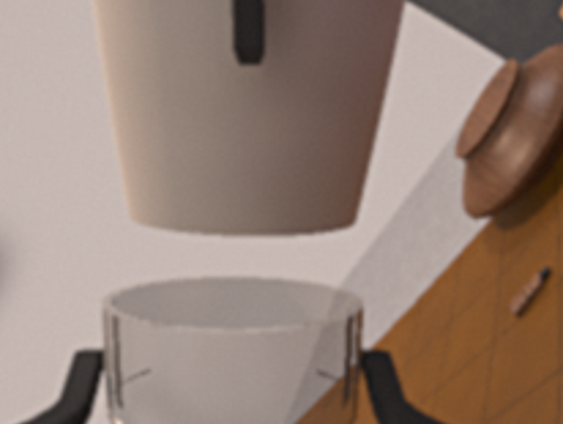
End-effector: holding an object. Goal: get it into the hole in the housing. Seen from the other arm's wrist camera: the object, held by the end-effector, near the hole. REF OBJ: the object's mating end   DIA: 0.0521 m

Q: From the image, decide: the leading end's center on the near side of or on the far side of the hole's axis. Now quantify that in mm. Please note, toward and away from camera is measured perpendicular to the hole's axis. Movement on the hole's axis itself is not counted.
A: Unclear from this view: somewhere between 2 mm to the near side and 11 mm to the far side. A closer look or another angle would help.
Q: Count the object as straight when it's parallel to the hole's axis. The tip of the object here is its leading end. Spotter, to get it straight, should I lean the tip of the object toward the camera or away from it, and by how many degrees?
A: Toward the camera, 5°
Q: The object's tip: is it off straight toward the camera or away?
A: Away, by 5°.
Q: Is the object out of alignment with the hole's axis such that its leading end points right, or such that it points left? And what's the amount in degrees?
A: left, 1 degree
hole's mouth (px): [232, 298]
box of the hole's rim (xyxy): [111, 277, 353, 328]
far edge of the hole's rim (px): [233, 277]
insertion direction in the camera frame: [-0.01, 0.99, 0.11]
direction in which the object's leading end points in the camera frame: [-0.03, 0.98, 0.19]
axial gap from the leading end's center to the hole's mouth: 18 mm
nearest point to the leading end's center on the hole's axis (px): [232, 216]
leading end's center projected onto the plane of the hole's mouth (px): [242, 294]
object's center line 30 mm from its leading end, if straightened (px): [243, 84]
